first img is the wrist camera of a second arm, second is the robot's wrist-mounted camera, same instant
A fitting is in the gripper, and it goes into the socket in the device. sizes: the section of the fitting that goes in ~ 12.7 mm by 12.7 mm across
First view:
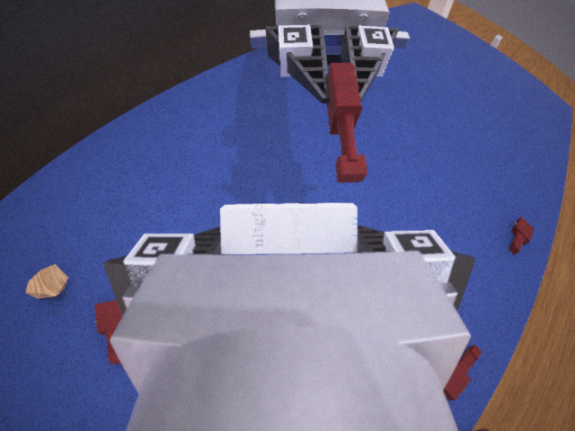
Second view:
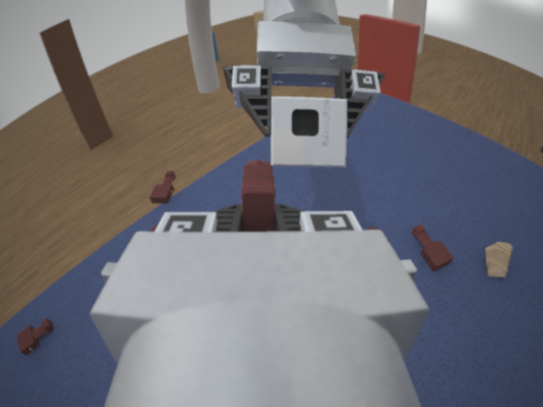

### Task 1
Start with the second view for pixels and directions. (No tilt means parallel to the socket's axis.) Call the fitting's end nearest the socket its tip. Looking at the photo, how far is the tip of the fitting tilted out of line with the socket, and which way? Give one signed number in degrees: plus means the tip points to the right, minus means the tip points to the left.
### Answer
-2°
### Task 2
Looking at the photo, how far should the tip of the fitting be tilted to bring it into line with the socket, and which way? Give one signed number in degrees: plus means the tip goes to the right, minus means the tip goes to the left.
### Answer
2°
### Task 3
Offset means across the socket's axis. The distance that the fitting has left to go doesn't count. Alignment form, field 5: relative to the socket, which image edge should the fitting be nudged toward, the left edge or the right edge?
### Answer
Right edge
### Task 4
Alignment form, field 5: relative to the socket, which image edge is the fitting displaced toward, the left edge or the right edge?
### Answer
Left edge
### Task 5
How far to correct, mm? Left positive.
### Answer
-27 mm
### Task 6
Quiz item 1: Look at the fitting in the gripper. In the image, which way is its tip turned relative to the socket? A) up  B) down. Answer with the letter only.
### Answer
A
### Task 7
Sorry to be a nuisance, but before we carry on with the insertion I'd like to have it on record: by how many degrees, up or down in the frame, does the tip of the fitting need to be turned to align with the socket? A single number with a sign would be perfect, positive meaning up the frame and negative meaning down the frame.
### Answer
-15°
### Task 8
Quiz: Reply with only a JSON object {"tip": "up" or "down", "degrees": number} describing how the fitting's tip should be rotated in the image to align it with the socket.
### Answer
{"tip": "down", "degrees": 15}
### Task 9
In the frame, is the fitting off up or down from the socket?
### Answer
down
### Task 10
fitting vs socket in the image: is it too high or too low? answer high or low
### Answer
low
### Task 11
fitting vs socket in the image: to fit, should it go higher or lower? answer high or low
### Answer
high
